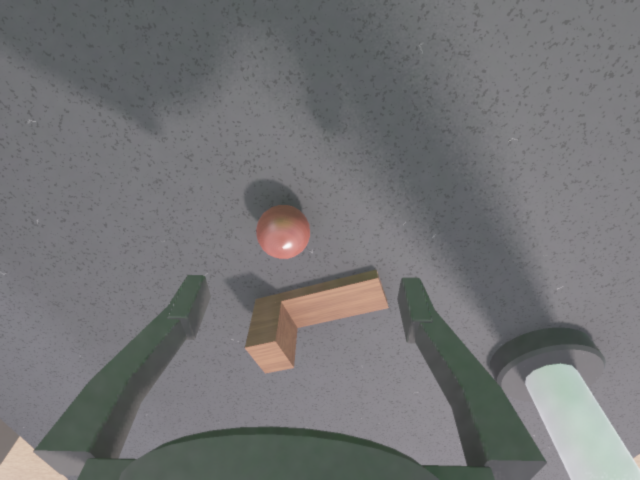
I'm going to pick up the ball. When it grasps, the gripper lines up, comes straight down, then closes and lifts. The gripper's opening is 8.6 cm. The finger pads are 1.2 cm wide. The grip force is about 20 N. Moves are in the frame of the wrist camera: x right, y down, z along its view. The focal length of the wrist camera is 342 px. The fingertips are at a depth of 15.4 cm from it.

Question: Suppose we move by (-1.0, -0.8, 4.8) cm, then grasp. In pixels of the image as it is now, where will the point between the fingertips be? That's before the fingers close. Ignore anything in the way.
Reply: (290, 262)

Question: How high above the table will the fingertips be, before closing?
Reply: 4.0 cm

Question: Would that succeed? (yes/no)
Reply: no
